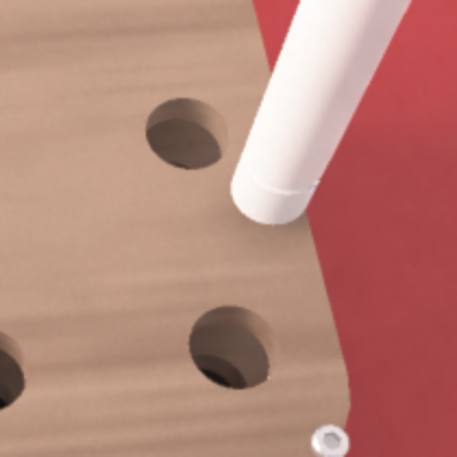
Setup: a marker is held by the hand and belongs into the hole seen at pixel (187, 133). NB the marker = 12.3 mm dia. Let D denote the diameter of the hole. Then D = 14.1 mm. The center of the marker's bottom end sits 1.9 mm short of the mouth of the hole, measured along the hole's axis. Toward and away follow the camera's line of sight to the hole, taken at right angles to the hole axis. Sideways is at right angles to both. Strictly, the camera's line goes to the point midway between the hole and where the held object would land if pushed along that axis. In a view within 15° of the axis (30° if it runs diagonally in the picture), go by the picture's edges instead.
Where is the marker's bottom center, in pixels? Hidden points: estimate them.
[268, 194]
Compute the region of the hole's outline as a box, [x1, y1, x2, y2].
[145, 97, 229, 169]
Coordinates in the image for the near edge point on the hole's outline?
[172, 166]
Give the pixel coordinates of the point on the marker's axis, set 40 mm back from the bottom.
[343, 25]
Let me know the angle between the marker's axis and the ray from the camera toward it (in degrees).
35°
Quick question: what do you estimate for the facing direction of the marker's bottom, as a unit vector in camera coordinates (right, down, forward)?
[-0.02, 0.37, 0.93]
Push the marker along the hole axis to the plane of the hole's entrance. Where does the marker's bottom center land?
[265, 200]
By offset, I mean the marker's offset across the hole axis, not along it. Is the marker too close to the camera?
Yes.
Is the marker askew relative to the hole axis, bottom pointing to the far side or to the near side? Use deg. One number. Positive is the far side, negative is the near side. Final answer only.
1
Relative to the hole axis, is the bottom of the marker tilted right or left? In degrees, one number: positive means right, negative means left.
2
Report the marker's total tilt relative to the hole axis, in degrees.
2°
